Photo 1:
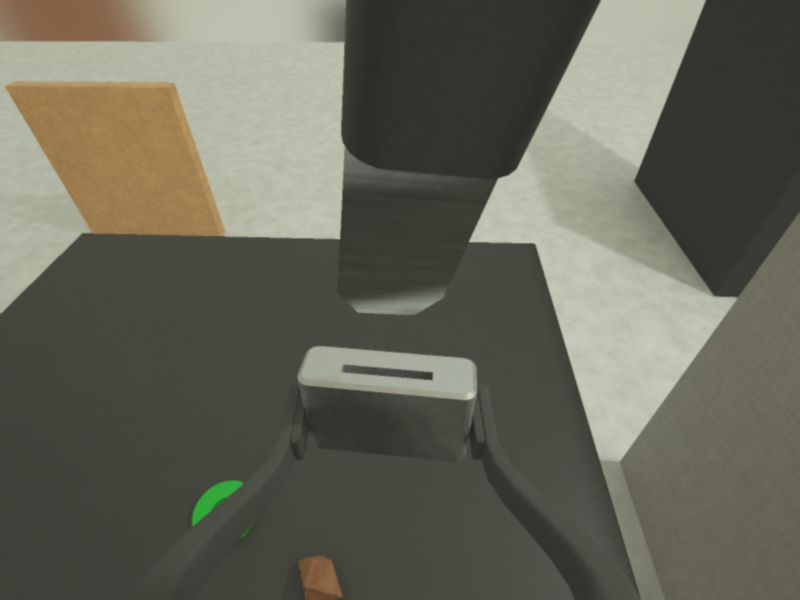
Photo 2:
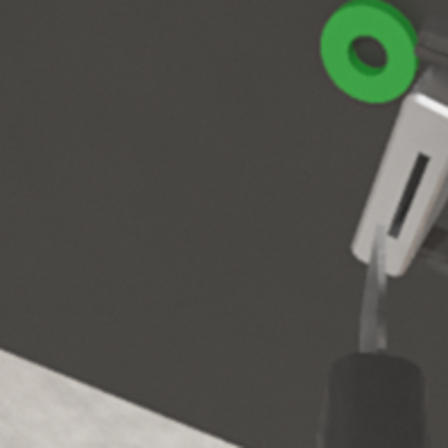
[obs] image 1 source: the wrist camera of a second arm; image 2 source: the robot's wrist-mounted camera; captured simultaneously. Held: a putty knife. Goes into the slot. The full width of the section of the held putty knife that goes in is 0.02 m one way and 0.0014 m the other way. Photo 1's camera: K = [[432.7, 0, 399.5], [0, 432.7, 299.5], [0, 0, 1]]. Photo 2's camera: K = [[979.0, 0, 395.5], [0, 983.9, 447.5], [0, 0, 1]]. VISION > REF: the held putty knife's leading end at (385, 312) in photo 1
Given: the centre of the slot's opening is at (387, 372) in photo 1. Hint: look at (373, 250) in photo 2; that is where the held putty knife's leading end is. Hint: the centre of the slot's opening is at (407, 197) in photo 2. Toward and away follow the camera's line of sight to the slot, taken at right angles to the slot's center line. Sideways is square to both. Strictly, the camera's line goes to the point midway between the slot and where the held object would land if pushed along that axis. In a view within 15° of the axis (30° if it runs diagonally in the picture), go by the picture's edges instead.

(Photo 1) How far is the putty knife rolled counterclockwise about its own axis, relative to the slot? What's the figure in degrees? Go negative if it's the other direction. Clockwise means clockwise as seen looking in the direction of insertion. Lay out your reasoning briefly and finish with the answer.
Across its tip, its midline runs from (357, 310) to (413, 313)
Matched to the slot, that would run from (357, 306) to (413, 317)
So it's rolled about 9° counterclockwise
Final answer: +9
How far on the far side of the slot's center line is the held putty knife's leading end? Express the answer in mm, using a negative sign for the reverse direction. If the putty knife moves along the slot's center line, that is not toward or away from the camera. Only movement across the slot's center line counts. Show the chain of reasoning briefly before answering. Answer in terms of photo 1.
Photo 1: tip at (385, 312), slot at (387, 372)
Photo 2: tip at (373, 250), slot at (407, 197)
Let g be the gap along the axis, d the offset away from photo 1's camera, and s the offset to the right in photo 1
s ≈ 0.0 mm
In photo 1 it looks 12.1 mm out along the axis: 0.65 g + 0.76 d = 12.1
In photo 2 it looks -0.1 mm across the axis (right is positive): -0.95 d - 0.3 s = -0.1
Solving: g = 18.5 mm, d = 0.1 mm
Final answer: +0.1
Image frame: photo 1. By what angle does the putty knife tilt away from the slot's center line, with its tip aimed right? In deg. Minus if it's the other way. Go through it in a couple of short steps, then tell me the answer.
Tip at (385, 312)
50 mm back along its center line: (443, 85)
If it were straight, that would be at (379, 23)
The difference has a component of 56.1 px right
At about 8.47 px/mm, that's 56.1 / 8.47 = 6.6 mm
Its rear end leans asin(6.6 / 50) = 8° that way, so its tip points left
Final answer: -8
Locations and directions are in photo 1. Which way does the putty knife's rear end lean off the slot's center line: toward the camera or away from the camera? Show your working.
If it were straight, the putty knife would be seen about 49° from end-on
It's seen about 30° from end-on
Its rear end leans 49 - 30 = 19° toward the camera, so its tip points away from the camera
Final answer: Toward
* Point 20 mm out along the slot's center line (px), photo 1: (385, 306)
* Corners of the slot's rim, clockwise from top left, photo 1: (343, 364), (433, 372), (432, 380), (340, 372)
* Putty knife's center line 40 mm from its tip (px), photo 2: (371, 390)
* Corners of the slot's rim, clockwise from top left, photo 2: (418, 151), (430, 157), (397, 240), (386, 234)
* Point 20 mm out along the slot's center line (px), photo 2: (370, 255)
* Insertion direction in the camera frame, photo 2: [0.35, -0.69, 0.64]
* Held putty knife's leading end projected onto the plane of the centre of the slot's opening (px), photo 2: (407, 197)
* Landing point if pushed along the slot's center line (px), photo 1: (387, 371)
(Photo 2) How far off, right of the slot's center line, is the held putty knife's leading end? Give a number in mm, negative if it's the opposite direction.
-0.1
